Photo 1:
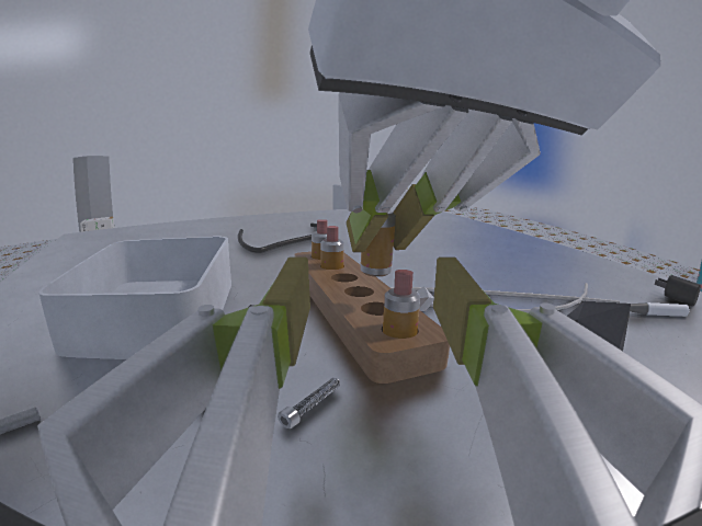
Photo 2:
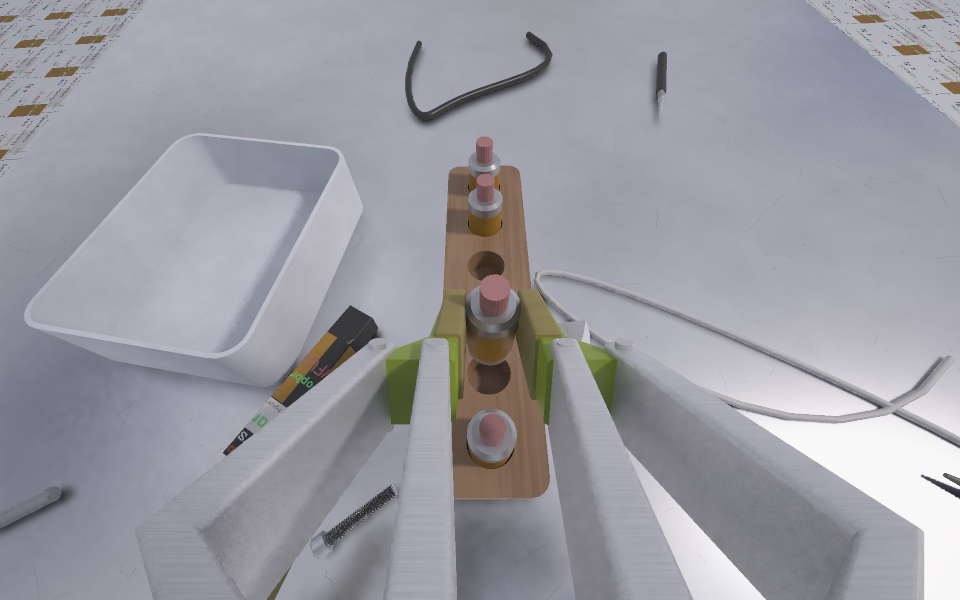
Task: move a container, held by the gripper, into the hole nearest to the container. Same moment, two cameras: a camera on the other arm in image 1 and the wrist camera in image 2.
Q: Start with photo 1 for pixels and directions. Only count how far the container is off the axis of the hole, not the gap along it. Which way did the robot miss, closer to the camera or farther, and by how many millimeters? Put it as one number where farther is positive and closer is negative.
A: +4.7 mm
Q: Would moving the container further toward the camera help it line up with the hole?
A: Yes
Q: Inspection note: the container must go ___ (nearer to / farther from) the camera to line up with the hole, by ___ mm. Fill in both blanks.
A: Nearer to, 4.7 mm
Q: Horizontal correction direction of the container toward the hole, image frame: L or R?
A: R
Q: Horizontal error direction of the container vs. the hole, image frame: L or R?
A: L
